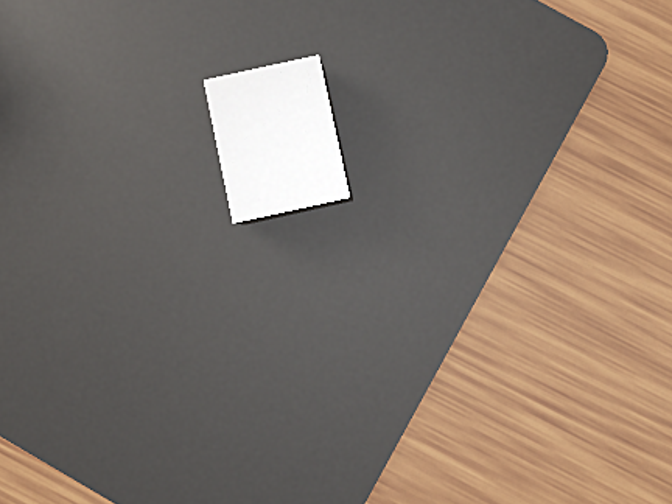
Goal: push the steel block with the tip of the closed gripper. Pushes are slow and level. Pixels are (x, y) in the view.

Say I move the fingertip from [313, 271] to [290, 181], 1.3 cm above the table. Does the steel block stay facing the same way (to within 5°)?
Yes
